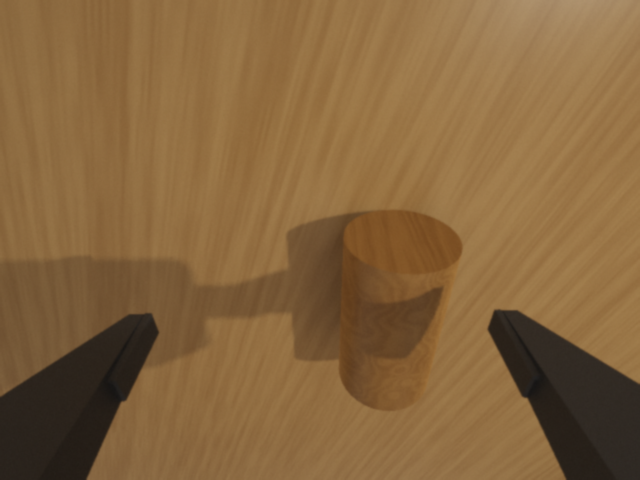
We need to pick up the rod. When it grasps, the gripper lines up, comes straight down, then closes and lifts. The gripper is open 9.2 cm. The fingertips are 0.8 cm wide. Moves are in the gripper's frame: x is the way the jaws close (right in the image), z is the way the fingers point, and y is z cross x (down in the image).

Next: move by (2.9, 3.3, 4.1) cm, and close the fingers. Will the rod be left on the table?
No.

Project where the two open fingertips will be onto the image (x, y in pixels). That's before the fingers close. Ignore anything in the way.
(282, 304) and (501, 301)

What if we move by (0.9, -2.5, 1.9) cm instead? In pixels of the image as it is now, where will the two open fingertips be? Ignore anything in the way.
(191, 210) and (518, 206)
